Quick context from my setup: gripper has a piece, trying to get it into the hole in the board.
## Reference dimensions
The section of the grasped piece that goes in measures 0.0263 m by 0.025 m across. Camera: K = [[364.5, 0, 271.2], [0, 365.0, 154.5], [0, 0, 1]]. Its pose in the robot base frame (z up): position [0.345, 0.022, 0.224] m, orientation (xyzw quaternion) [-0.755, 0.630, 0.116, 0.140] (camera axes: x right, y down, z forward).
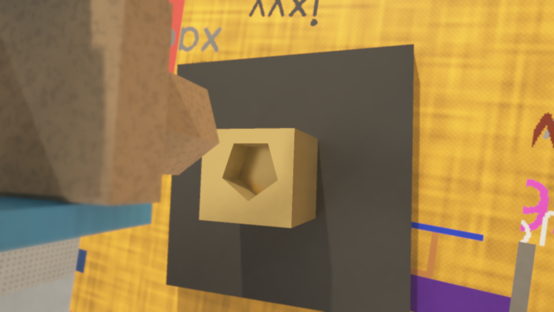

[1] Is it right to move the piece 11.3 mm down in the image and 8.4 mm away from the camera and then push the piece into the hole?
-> Yes. It's already straight, so go ahead.
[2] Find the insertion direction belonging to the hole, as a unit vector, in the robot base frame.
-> [0.00, 0.00, -1.00]
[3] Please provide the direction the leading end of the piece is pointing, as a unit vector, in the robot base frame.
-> [-0.02, 0.00, -1.00]
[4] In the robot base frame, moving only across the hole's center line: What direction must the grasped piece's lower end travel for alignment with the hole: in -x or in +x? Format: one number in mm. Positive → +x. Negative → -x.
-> -11.6
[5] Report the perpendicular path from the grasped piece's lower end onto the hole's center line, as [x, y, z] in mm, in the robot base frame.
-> [-11.6, 8.0, 0.0]
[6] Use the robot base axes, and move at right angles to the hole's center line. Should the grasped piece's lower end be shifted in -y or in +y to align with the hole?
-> +y
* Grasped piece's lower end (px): [181, 128]
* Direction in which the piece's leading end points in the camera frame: [0.35, 0.08, 0.93]
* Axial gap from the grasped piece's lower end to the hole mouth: 72.3 mm
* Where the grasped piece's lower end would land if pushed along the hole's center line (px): [268, 148]
